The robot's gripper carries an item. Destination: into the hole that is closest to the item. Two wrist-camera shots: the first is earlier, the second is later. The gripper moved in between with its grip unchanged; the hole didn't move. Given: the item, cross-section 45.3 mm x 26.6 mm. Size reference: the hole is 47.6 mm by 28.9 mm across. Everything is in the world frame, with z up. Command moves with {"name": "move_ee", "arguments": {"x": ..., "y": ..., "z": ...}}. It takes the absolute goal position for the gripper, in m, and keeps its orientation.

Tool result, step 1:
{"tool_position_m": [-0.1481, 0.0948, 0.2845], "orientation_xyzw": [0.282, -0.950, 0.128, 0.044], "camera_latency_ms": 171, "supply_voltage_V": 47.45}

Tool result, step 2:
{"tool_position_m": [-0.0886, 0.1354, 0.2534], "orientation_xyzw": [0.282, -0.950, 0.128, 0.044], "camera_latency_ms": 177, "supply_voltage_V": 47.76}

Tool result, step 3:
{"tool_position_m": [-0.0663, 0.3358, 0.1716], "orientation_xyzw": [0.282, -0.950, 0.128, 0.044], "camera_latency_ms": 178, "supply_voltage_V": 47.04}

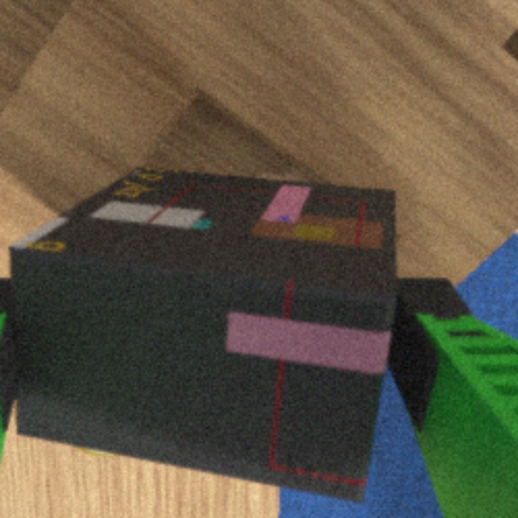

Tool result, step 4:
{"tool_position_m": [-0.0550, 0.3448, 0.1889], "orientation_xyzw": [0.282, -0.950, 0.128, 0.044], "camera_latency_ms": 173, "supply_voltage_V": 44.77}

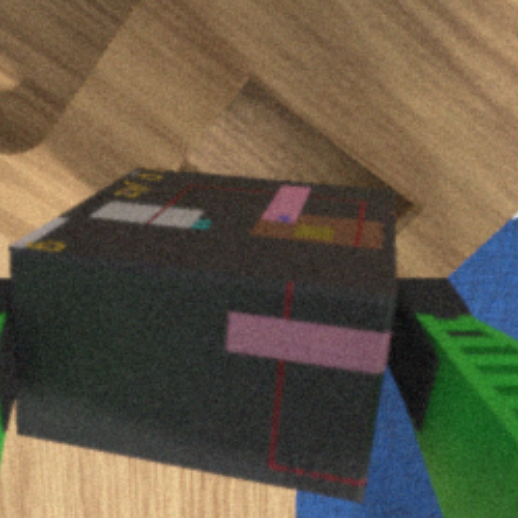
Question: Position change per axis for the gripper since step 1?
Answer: [0.0931, 0.2500, -0.0956]
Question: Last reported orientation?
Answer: [0.282, -0.950, 0.128, 0.044]
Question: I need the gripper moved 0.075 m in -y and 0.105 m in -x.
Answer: {"name": "move_ee", "arguments": {"x": -0.1600, "y": 0.2698, "z": 0.1889}}
